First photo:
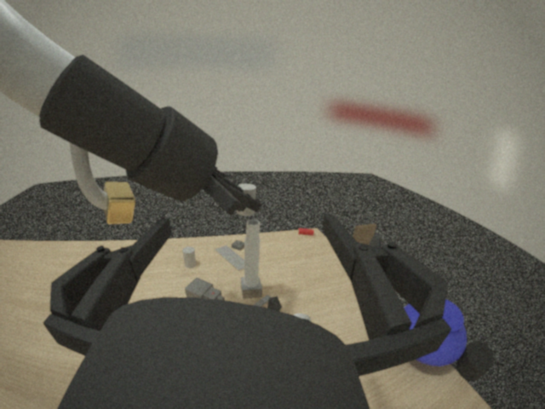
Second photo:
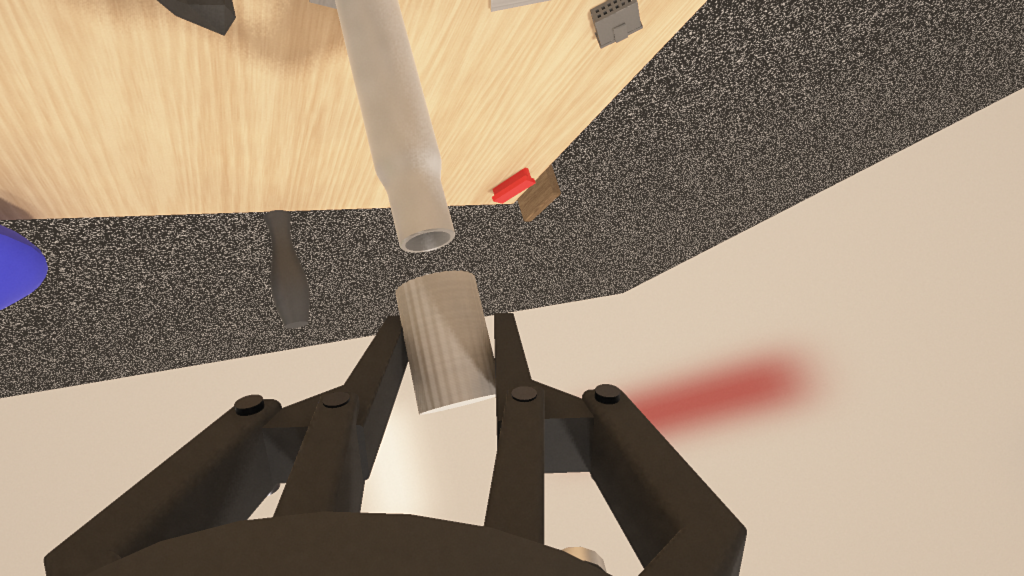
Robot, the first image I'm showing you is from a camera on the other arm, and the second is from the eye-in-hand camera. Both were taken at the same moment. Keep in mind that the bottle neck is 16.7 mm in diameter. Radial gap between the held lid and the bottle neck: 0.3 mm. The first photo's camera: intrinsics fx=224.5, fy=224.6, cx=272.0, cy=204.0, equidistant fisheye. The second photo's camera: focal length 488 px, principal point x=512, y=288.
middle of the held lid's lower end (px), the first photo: x=245, y=211
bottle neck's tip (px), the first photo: x=253, y=222
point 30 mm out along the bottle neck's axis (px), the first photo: x=254, y=199
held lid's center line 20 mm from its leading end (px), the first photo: x=246, y=196
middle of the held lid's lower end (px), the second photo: x=435, y=285
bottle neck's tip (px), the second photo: x=428, y=241
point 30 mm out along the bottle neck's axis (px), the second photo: x=452, y=338
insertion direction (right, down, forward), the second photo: [-0.27, -0.93, 0.23]
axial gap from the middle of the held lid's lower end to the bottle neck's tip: 17 mm
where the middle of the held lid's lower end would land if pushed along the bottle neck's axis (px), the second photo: x=420, y=225
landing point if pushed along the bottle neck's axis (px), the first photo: x=245, y=225
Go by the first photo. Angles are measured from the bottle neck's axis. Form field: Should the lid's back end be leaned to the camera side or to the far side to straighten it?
The back end should be leaned 2° to the far side.
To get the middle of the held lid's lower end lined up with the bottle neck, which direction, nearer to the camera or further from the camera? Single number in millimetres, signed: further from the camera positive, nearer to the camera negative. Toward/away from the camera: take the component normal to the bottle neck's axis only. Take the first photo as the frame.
8
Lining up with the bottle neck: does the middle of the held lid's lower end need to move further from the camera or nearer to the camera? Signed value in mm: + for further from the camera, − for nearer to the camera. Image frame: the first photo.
8
